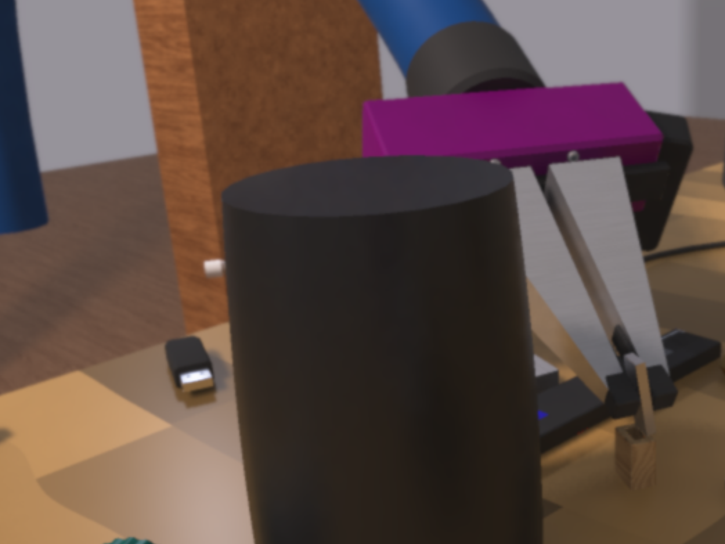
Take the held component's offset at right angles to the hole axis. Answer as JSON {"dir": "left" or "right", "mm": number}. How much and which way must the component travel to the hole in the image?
{"dir": "left", "mm": 3.7}
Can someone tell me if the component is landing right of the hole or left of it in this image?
It's landing right of it.
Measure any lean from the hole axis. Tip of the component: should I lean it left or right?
Left.
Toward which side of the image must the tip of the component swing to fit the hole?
Left
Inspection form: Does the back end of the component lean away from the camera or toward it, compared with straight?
The back end leans 4° toward the camera.
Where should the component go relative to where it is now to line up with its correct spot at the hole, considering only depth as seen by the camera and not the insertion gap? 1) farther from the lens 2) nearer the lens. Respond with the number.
1
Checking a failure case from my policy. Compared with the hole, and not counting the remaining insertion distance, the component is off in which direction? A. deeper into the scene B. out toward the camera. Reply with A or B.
B
